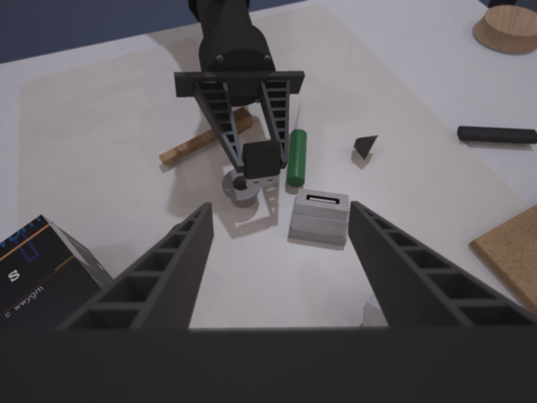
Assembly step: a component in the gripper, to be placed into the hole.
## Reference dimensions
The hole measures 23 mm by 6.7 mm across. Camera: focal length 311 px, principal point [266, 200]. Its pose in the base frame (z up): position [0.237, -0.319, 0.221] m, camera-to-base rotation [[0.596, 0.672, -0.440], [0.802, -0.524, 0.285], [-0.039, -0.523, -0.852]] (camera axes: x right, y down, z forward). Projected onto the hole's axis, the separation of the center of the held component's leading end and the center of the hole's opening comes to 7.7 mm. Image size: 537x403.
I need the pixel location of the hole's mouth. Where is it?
[322, 199]
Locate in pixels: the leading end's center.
[262, 183]
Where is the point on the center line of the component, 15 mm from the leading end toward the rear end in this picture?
[261, 164]
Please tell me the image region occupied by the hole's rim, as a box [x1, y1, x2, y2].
[305, 194, 339, 204]
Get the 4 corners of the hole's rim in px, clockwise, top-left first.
[306, 194], [339, 198], [339, 204], [305, 199]
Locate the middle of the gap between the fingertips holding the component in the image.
[262, 167]
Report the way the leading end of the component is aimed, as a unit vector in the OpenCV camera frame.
[0.00, 0.81, 0.58]
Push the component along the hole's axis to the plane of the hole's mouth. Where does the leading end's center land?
[261, 192]
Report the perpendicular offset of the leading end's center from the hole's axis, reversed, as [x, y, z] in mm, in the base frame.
[30.5, 30.3, -0.7]
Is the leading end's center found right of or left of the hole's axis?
left
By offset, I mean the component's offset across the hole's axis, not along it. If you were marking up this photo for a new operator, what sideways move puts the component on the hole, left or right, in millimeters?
Right, 43 mm
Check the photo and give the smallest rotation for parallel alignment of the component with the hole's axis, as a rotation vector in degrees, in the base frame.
[-1, 1, -1]
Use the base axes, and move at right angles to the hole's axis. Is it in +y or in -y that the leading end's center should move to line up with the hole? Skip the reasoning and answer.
+y
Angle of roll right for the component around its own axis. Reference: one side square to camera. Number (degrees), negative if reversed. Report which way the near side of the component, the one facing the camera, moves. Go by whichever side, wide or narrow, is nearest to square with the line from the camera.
+15
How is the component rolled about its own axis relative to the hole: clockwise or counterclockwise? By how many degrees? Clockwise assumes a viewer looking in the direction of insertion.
27° counterclockwise
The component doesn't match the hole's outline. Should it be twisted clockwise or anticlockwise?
clockwise
